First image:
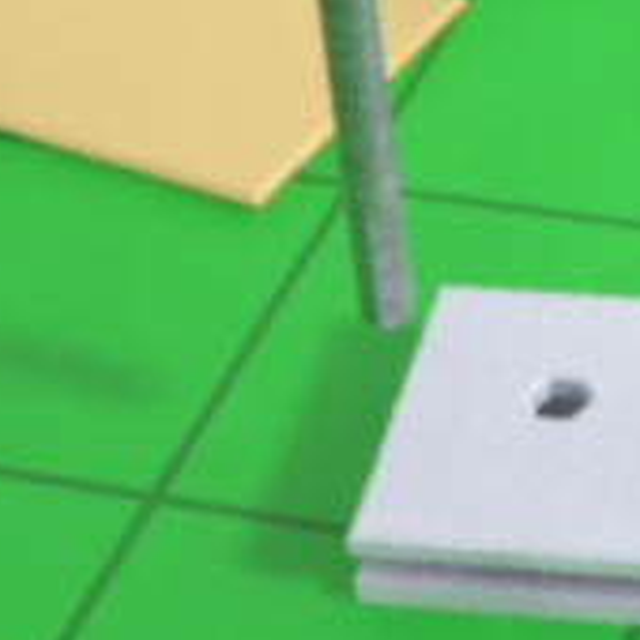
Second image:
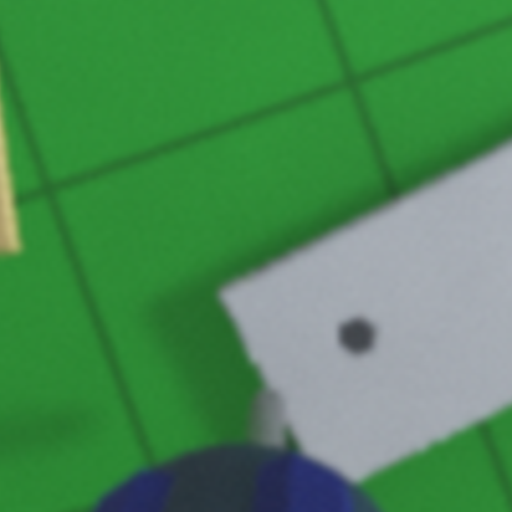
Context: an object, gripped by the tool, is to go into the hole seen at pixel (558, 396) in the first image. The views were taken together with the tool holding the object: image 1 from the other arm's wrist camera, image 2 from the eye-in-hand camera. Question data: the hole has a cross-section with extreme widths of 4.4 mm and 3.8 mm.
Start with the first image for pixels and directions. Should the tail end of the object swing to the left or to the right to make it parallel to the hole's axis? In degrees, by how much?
1° left
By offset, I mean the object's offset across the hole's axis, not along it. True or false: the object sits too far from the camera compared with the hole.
True
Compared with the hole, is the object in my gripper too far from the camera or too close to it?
It's too far from the camera.
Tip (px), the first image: [387, 314]
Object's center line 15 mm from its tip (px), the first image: [364, 132]
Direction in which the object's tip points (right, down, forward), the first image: [0.02, 0.80, 0.60]
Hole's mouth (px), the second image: [356, 337]
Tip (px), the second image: [269, 402]
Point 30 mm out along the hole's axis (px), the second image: [356, 381]
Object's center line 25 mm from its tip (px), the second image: [263, 445]
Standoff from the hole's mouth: 7 mm
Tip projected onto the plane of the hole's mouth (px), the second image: [272, 390]
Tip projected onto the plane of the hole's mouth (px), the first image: [400, 397]
